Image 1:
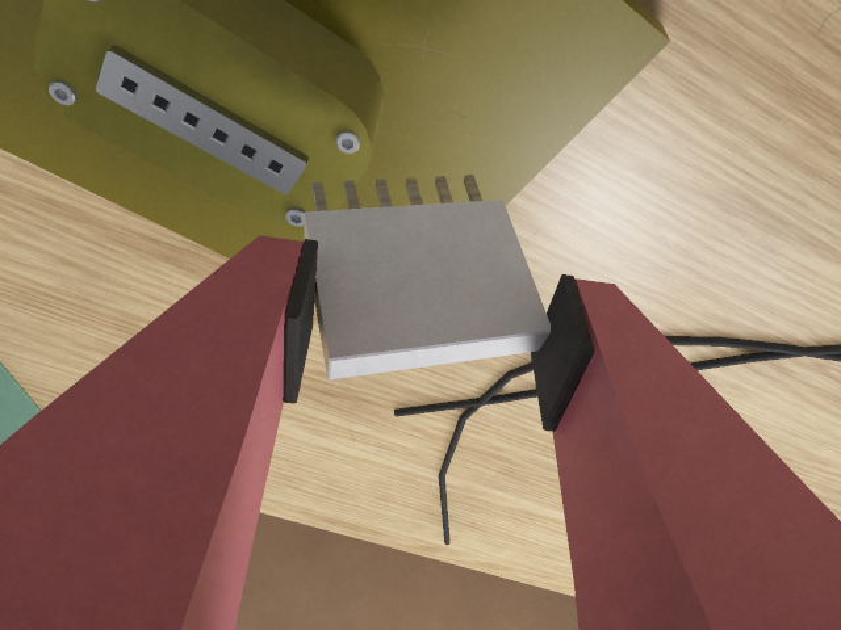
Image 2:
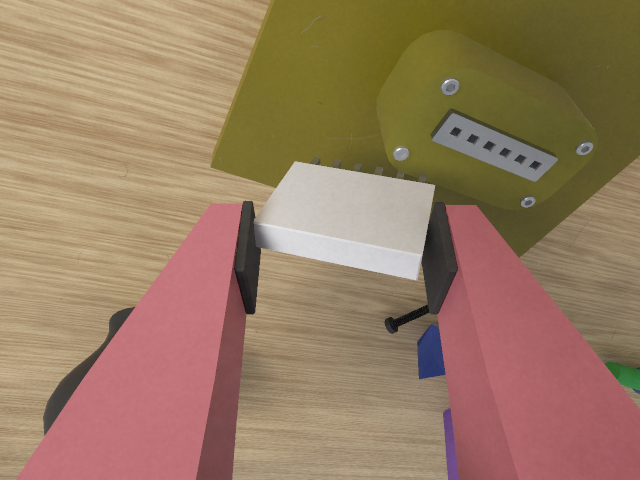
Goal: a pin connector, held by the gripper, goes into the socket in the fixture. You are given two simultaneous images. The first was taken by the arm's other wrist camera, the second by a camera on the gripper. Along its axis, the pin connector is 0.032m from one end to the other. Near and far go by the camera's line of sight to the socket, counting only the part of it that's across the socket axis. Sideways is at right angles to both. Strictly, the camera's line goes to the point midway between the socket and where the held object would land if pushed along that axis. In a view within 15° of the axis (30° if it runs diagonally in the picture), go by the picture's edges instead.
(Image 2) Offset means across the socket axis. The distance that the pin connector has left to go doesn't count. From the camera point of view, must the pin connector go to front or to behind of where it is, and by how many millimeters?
To behind, 13.2 mm
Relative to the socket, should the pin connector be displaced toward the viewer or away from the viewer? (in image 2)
Away from the viewer
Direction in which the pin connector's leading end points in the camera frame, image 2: [0.27, -0.57, 0.78]
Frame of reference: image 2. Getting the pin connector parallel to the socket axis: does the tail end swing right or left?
Right
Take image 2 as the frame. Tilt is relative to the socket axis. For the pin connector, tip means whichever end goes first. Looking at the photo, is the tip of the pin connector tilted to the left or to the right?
To the right.
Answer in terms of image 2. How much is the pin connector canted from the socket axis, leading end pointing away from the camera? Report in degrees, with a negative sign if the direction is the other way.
17
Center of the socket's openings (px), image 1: (205, 128)
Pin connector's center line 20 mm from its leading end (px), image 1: (422, 282)
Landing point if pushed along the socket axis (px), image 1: (398, 162)
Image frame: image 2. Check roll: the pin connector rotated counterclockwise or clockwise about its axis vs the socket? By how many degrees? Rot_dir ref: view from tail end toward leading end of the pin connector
25 deg counterclockwise
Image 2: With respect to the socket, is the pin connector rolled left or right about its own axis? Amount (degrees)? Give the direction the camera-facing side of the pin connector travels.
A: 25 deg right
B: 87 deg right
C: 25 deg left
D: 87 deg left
C
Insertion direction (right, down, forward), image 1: [0.06, -0.72, 0.69]
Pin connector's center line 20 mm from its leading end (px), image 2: (349, 214)
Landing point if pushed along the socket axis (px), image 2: (366, 153)
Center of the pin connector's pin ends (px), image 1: (395, 181)
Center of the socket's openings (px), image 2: (497, 149)
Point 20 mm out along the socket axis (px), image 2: (524, 206)
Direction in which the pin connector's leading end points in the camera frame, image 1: [-0.23, -0.84, 0.49]
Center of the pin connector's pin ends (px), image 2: (369, 168)
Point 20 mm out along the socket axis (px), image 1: (161, 202)
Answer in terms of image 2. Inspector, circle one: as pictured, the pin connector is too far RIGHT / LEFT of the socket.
Left
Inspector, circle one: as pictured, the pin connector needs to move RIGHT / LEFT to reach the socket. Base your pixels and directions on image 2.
Right
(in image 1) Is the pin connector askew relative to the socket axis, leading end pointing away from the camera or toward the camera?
Toward
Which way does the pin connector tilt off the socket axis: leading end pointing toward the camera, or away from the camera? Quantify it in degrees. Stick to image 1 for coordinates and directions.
5 deg toward
